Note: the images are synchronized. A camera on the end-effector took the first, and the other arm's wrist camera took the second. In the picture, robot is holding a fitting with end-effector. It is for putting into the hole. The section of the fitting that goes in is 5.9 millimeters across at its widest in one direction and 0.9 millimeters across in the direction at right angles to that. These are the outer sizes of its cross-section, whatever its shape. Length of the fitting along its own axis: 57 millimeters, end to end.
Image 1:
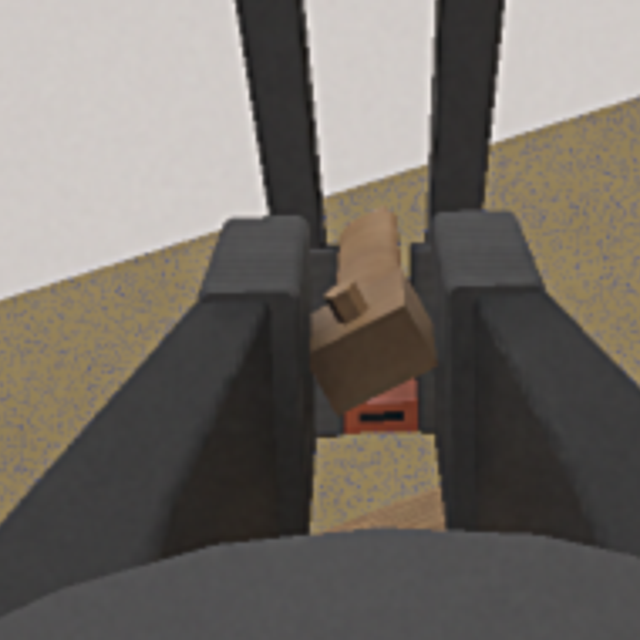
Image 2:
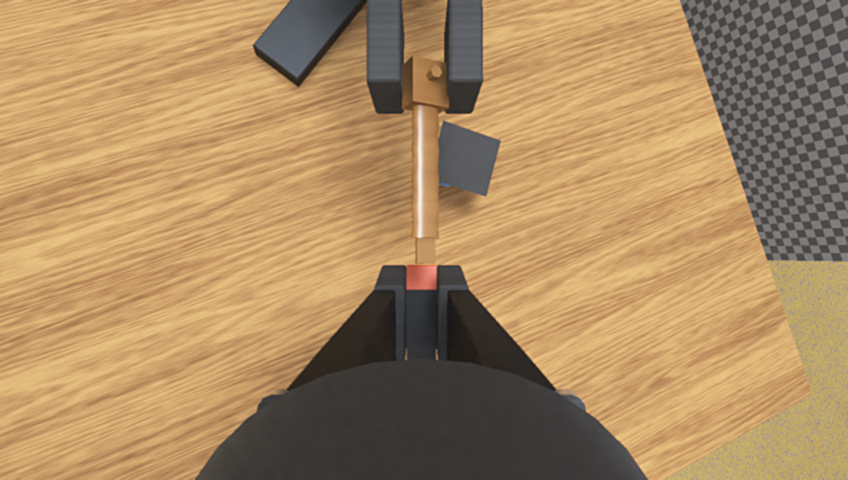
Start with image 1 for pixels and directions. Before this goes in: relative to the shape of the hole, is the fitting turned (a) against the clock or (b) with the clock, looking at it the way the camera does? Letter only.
a
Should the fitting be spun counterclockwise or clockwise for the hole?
Clockwise
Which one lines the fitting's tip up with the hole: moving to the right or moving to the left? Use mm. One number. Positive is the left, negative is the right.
-1.0
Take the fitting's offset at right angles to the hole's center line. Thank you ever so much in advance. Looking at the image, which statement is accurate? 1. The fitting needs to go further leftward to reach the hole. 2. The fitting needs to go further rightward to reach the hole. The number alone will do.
2
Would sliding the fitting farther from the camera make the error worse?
No
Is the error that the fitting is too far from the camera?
No
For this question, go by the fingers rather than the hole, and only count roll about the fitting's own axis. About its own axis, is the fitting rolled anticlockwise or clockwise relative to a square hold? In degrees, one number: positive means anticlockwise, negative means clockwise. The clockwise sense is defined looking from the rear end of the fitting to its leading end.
+26.7
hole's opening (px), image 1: (381, 416)
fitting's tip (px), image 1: (368, 217)
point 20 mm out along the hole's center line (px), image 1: (383, 476)
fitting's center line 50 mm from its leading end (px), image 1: (370, 337)
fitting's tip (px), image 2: (425, 263)
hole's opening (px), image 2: (421, 265)
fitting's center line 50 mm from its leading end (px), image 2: (425, 88)
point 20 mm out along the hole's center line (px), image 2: (421, 206)
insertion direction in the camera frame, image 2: [0.00, 1.00, -0.06]
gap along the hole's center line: 0.2 mm
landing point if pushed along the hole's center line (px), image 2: (425, 264)
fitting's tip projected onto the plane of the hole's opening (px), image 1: (368, 217)
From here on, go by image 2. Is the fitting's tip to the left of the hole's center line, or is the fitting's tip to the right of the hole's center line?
right
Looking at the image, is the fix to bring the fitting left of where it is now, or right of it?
The fix is to bring it left.
